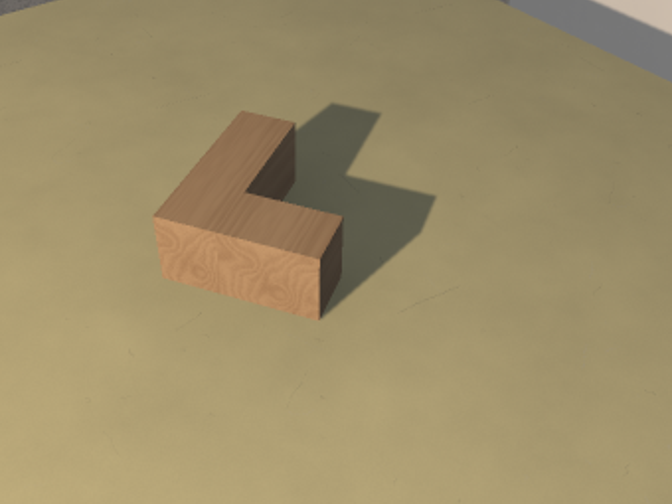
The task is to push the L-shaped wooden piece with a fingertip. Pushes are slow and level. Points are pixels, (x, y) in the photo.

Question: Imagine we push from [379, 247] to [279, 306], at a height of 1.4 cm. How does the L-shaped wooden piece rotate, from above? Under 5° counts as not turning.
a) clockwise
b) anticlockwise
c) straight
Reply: a
